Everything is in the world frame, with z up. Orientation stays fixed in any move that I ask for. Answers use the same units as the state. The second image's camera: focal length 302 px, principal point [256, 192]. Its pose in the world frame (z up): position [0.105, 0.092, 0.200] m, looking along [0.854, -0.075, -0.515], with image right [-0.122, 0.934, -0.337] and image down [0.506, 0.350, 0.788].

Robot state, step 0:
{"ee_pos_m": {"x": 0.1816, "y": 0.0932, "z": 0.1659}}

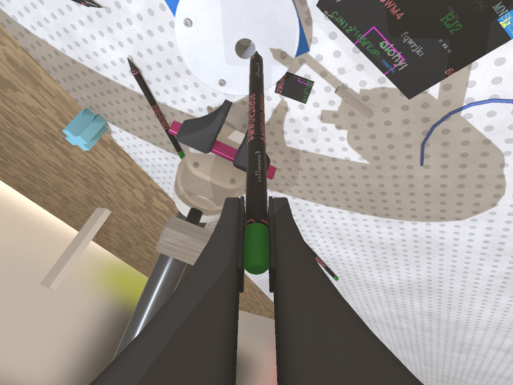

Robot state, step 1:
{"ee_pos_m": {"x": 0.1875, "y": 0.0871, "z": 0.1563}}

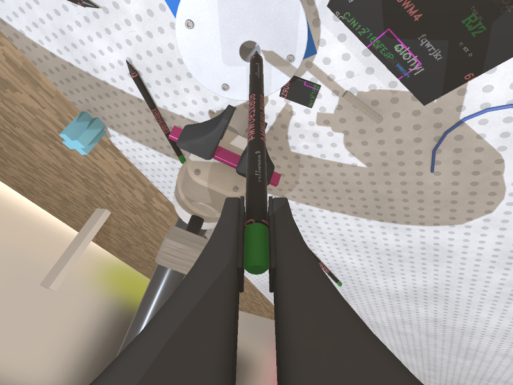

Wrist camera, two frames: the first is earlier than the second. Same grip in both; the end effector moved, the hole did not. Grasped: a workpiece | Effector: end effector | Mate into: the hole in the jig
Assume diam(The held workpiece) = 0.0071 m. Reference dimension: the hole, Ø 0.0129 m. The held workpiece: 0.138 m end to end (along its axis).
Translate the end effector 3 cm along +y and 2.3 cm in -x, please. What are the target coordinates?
{"x": 0.1645, "y": 0.1171, "z": 0.1563}
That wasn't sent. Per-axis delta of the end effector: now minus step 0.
{"x": 0.0059, "y": -0.0061, "z": -0.0096}
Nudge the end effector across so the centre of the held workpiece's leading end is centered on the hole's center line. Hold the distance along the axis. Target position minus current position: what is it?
{"x": 0.0036, "y": -0.0030, "z": 0.0018}
